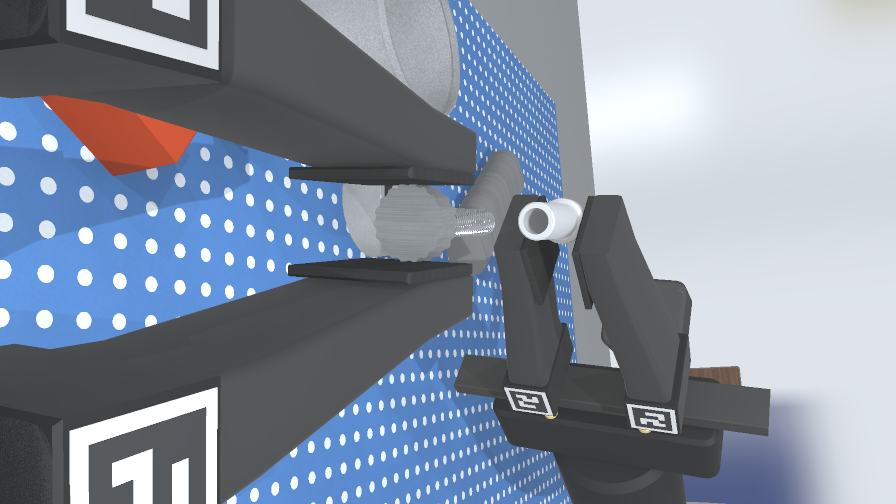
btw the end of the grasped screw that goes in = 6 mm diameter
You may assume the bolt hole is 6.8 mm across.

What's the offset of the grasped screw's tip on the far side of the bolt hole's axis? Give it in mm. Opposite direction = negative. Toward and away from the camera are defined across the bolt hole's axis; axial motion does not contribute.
4.3
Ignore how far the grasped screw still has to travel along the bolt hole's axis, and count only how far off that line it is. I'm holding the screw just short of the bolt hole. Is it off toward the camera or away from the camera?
It's off away from the camera.
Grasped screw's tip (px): (483, 222)
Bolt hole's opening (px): (535, 221)
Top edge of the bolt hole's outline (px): (535, 208)
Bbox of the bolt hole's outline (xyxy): [523, 208, 548, 234]
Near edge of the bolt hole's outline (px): (548, 221)
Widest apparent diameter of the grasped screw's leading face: 26 px
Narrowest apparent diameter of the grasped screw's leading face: 23 px
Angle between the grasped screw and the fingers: 0 deg
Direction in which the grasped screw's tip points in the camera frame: [0.43, -0.04, 0.90]
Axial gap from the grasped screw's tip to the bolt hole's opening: 24.6 mm
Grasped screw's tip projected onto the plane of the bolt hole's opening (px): (519, 221)
